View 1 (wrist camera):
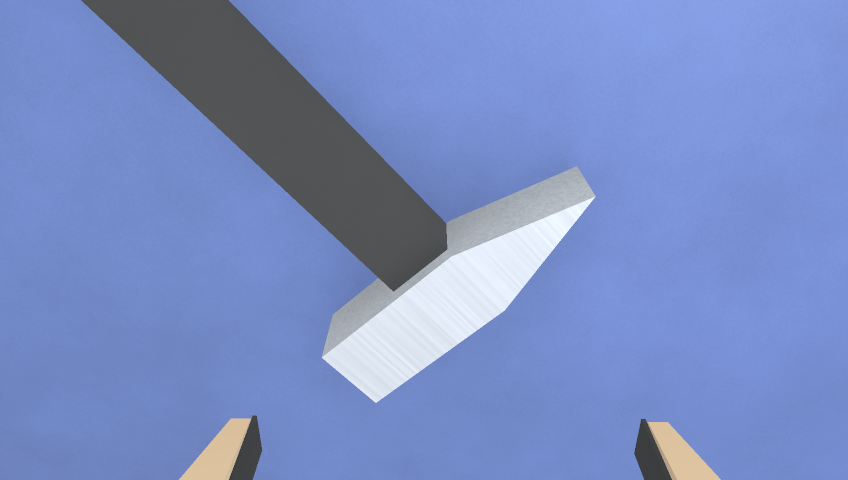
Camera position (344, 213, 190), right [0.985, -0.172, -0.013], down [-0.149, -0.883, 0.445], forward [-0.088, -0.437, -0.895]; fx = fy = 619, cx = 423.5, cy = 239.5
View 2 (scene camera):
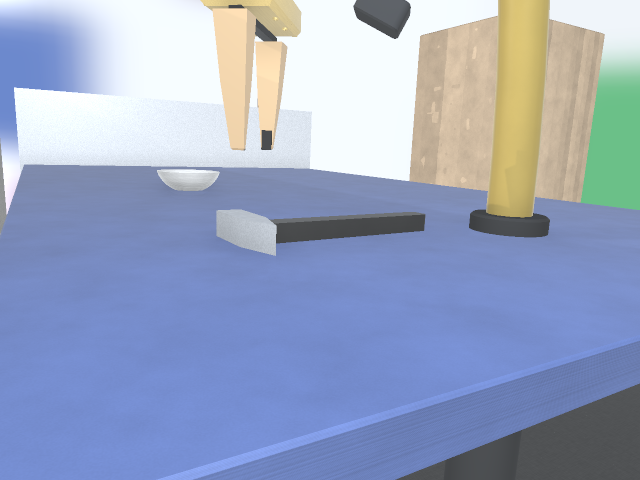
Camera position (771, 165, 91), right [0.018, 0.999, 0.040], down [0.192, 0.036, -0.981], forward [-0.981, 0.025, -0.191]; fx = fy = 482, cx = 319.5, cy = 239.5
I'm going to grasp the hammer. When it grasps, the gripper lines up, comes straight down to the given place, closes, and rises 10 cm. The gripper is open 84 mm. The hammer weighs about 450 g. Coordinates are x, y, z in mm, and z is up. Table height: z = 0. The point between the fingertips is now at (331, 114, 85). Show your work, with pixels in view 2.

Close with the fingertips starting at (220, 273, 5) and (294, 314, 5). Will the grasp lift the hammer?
Open fingertips: (401, 225) and (454, 238)
Their height above the table: 5 mm
Way in: a finger hits the hammer at (398, 213).
Answer: No
